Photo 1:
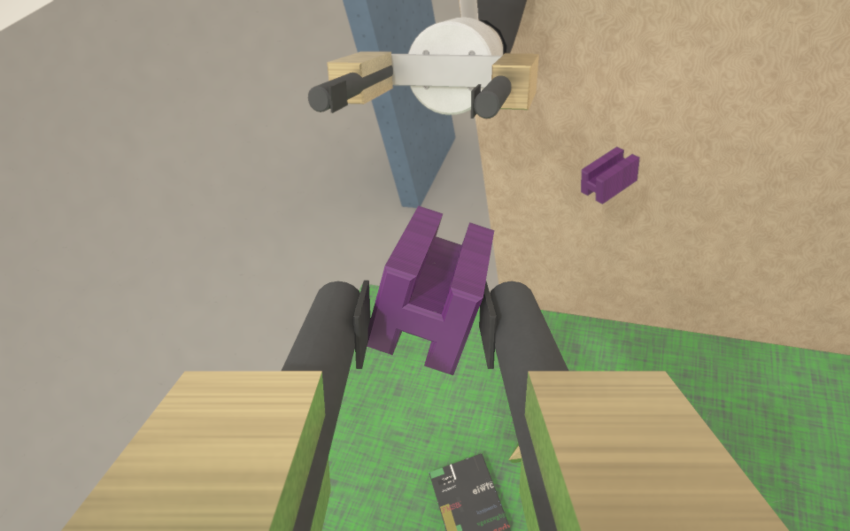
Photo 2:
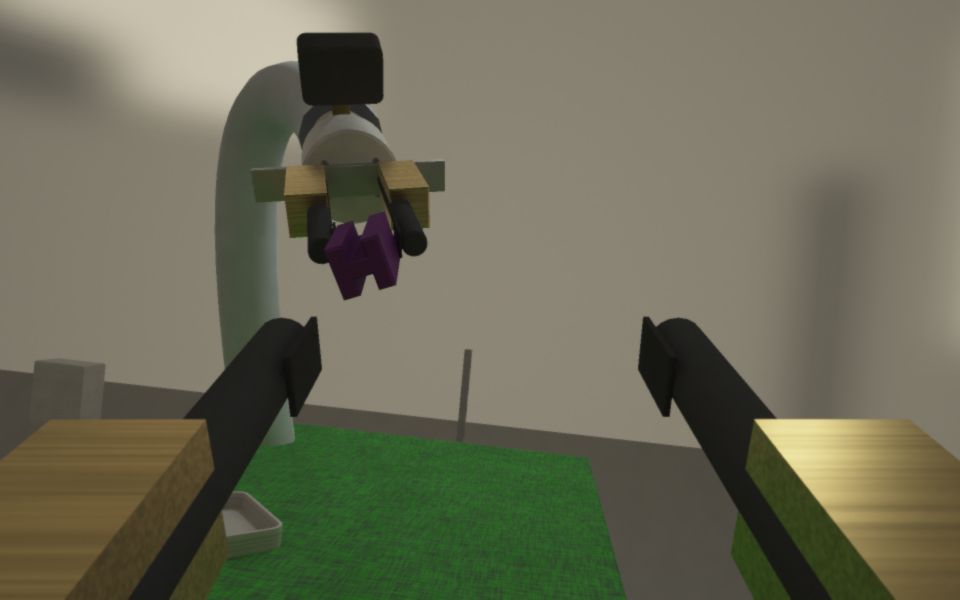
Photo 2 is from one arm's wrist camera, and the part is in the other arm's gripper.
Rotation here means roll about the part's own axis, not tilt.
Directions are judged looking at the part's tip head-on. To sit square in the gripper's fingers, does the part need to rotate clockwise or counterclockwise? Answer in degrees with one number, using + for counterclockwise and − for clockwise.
-15
